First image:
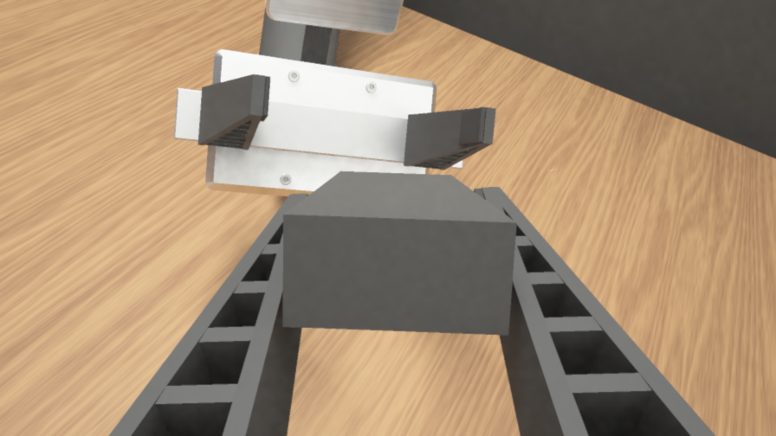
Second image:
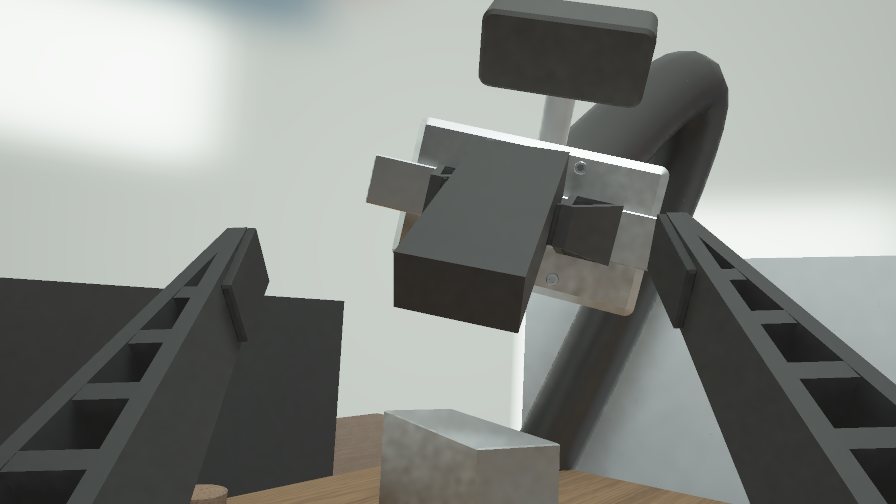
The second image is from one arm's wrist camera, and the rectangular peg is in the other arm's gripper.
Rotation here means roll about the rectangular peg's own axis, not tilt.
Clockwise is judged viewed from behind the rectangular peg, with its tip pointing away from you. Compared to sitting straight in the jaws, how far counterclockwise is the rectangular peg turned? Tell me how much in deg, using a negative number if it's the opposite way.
-4.0
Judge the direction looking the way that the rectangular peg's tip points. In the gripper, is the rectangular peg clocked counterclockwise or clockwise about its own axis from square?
Clockwise
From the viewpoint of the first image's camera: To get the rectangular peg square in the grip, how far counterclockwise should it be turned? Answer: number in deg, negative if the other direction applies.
4.0
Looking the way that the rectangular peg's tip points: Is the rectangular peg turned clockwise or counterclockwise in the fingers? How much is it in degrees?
Clockwise, 4.0 degrees
